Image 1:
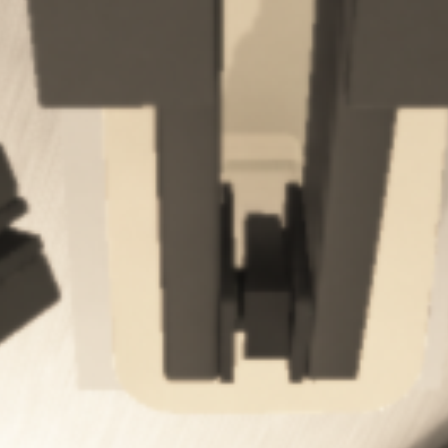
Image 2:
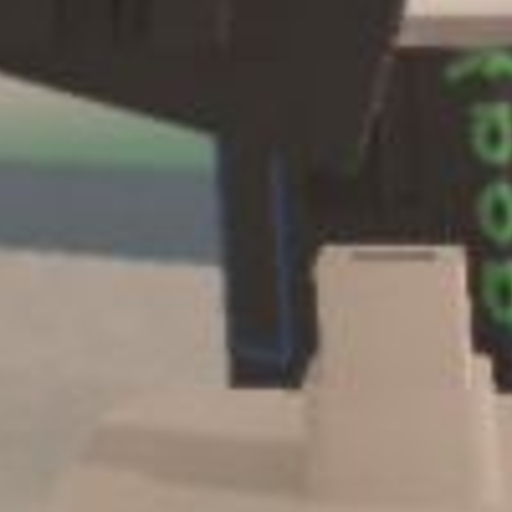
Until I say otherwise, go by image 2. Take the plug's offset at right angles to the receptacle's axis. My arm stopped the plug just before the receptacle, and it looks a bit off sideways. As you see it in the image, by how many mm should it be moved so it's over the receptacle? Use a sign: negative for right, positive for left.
-3.7 mm
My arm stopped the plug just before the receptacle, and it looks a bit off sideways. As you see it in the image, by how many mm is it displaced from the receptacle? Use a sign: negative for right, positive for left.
+3.7 mm
